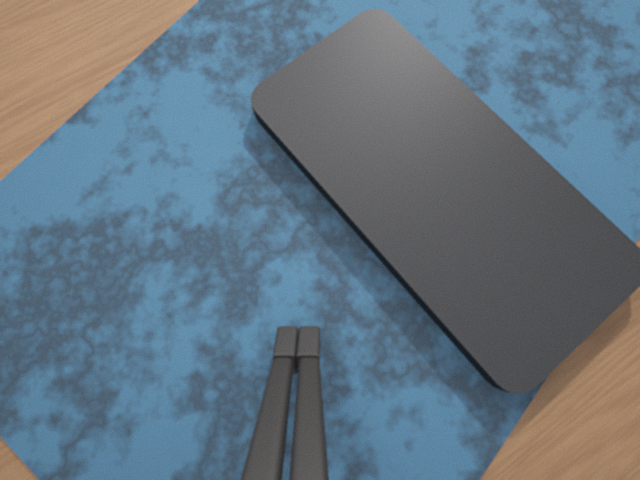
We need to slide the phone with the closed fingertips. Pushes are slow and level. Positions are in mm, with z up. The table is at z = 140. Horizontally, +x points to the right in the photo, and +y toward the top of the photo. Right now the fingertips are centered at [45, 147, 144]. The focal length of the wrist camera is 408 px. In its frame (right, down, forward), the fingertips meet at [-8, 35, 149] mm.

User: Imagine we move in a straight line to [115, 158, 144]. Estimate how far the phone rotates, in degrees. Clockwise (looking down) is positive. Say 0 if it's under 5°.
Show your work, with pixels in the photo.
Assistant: The push goes from [298, 335] to [487, 304].
In the photo, it goes mostly right.
The center of mass is at [433, 180].
The push's line passes below the center of mass.
Pushing right, below the center of mass, turns it counterclockwise.
Answer: -17
